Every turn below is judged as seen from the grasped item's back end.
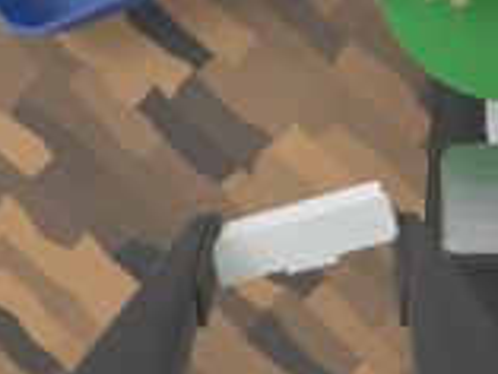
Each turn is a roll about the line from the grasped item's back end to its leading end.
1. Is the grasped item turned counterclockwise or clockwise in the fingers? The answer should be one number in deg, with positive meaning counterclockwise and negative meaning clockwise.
15
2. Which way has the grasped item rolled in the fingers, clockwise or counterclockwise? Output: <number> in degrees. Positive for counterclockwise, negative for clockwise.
15
